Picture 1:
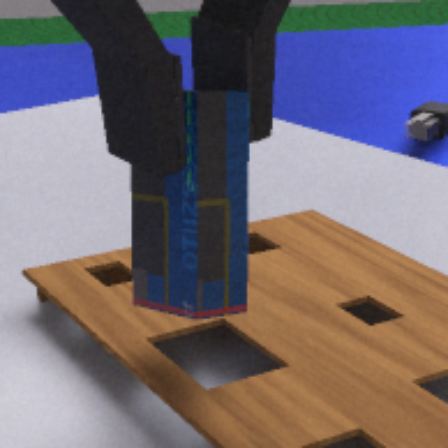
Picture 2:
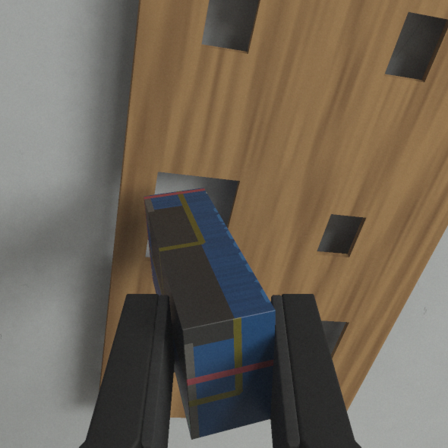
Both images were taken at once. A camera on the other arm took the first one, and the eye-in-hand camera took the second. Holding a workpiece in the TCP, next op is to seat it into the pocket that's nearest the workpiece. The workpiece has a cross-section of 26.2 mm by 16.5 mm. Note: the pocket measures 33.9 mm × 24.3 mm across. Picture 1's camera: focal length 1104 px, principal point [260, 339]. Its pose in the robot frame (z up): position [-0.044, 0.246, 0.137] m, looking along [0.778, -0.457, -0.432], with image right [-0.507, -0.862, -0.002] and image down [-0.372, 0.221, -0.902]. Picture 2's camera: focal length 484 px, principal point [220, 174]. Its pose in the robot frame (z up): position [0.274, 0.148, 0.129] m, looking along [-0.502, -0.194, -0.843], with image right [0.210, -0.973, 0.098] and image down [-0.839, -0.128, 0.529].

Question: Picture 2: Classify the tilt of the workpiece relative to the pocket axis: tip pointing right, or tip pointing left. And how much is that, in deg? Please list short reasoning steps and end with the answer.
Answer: Tip at [177, 233]
50 mm back along its center line: [225, 360]
If it were straight, that would be at [183, 396]
The difference has a component of 43.5 px right
At about 5.22 px/mm, that's 43.5 / 5.22 = 8.3 mm
Its rear end leans asin(8.3 / 50) = 10° that way, so its tip points left
Final answer: left, 10 degrees
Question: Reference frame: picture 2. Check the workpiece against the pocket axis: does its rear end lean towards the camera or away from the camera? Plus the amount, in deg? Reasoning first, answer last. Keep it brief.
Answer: Tip at [177, 233]
50 mm back along its center line: [225, 360]
If it were straight, that would be at [183, 396]
The difference has a component of 25.8 px towards the camera
At about 3.25 px/mm, that's 25.8 / 3.25 = 7.9 mm
Its rear end leans asin(7.9 / 50) = 9° that way, so its tip points away from the camera
Final answer: towards, 9 degrees
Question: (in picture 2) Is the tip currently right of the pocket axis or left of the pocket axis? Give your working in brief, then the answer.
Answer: Tip at [177, 233], pocket at [190, 222]
Gap along the axis ≈ 11.7 mm
Pushed straight in, it lands at [176, 209]
Its miss has a component of 13.1 px left
Scale that way ≈ 3.29 px/mm
Offset = 13.1 / 3.29 = 4.0 mm
Final answer: left
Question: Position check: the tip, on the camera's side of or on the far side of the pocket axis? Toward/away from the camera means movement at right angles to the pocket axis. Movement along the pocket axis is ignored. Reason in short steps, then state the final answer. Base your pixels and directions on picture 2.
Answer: Picture 2: tip at [177, 233], pocket at [190, 222]
Picture 1: tip at [189, 308], pocket at [215, 351]
Let g be the gap along the axis, d the offset away from picture 2's camera, and s the offset to the right in picture 2
s ≈ -4.0 mm
In picture 2 it looks 2.8 mm out along the axis: 0.61 g + 0.79 d + 0.02 s = 2.8
In picture 1 it looks 11.2 mm out along the axis: 0.9 g - 0.34 d + 0.29 s = 11.2
Solving: g = 11.7 mm, d = -5.4 mm
Final answer: camera's side
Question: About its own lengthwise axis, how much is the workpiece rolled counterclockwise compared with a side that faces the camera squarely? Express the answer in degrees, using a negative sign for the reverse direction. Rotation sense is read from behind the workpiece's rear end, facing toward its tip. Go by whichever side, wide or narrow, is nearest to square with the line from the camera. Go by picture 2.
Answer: -14
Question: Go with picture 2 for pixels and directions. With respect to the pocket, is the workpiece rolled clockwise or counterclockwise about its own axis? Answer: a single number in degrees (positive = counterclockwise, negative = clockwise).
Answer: 11
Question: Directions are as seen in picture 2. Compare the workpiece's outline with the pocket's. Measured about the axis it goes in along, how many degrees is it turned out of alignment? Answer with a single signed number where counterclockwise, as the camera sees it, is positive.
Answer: +11 degrees
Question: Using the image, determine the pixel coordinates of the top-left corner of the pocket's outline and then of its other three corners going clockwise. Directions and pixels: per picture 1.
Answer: [144, 338], [223, 318], [290, 365], [206, 389]
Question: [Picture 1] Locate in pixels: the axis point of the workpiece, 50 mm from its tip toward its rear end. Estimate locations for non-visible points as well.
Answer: [188, 109]
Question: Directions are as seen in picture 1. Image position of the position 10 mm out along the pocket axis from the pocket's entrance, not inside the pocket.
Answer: [214, 316]
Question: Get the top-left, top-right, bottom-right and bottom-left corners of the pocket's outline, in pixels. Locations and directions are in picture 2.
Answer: [157, 171], [240, 180], [218, 266], [144, 260]
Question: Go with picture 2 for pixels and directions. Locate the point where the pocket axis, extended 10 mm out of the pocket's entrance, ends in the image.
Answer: [191, 243]
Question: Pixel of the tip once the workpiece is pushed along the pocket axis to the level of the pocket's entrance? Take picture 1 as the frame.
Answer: [190, 349]
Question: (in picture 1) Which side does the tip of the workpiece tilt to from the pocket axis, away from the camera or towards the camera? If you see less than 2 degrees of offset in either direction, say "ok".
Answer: towards
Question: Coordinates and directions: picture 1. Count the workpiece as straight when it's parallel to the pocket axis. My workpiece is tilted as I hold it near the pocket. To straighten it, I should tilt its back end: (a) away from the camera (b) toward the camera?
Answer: b
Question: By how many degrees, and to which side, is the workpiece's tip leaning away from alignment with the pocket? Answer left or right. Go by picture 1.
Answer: 2 degrees, left
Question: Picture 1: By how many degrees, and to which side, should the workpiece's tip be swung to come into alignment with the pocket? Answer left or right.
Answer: 2 degrees, right
